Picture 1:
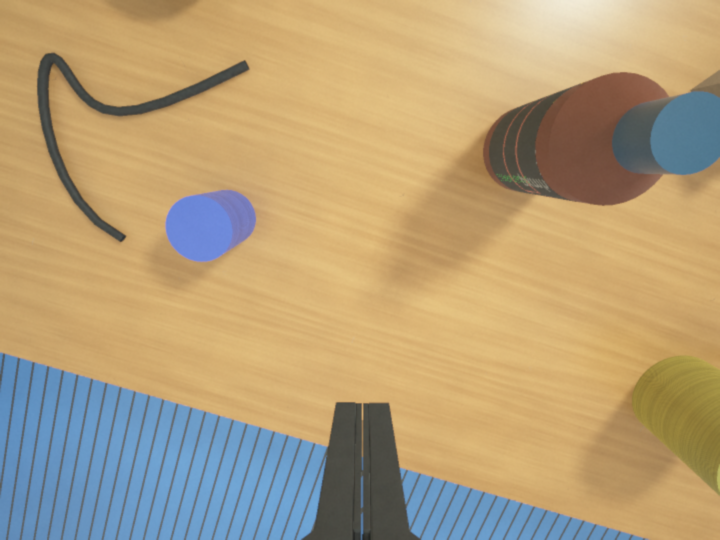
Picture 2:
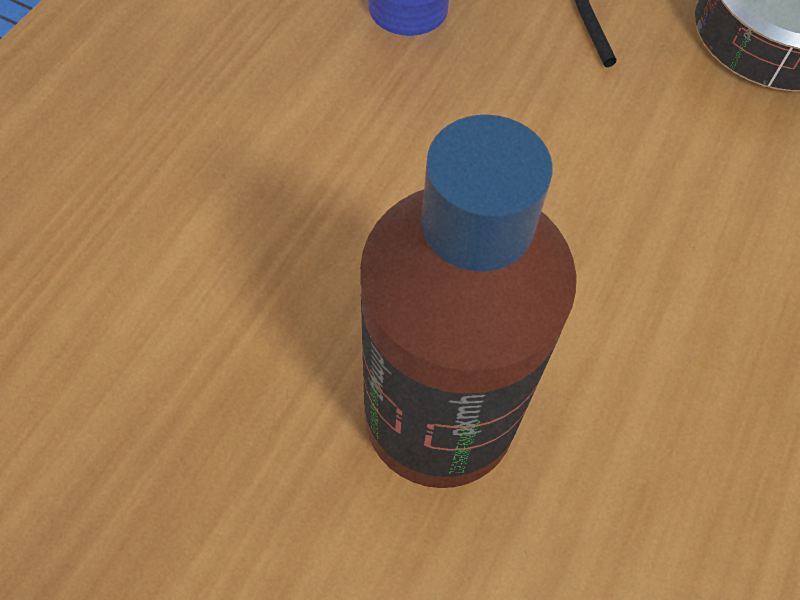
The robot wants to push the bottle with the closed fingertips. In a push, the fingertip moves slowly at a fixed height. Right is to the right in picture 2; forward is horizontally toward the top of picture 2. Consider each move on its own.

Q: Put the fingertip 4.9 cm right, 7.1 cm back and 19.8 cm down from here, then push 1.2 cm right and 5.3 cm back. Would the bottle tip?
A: No.

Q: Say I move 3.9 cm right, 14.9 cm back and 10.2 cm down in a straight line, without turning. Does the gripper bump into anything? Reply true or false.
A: true
